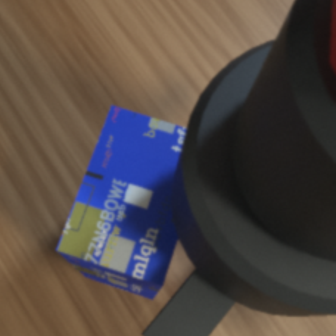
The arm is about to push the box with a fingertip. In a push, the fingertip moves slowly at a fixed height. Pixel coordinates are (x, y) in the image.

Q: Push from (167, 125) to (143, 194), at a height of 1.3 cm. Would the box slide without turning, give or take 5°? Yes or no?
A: Yes
